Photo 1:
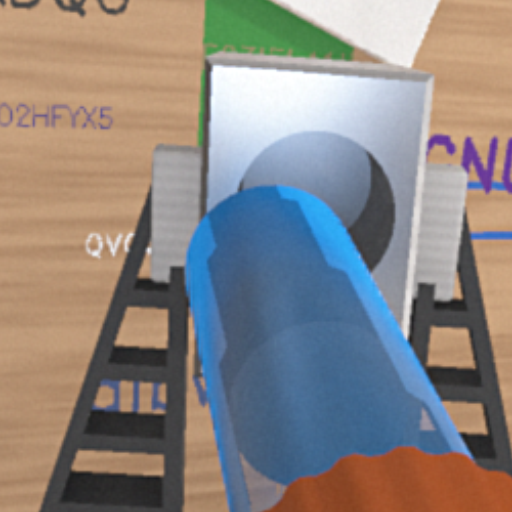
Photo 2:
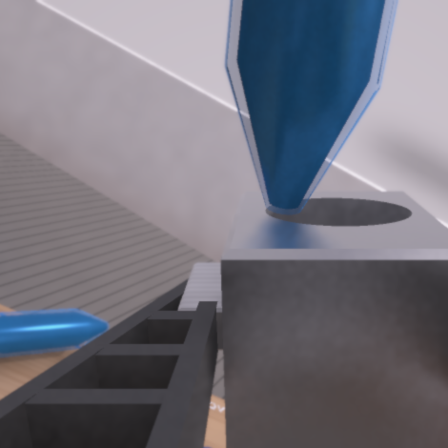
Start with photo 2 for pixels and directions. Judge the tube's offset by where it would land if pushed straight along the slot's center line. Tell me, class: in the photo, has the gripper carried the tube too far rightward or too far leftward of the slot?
It has carried it too far leftward.
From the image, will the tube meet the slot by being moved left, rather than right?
No
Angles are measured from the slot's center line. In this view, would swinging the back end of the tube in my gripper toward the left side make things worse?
No
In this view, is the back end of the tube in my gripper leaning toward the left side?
No
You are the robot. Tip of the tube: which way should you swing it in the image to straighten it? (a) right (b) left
a
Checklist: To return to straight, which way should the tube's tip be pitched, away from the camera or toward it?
The tip should be pitched 8° toward the camera.
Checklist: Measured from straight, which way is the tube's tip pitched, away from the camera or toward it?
The tip is pitched 8° away from the camera.
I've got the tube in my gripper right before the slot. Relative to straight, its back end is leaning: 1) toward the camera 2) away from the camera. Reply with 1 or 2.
1
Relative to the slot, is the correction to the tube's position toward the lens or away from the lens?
Away from the lens
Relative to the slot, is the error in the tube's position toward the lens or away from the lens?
Toward the lens
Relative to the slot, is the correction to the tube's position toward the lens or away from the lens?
Away from the lens
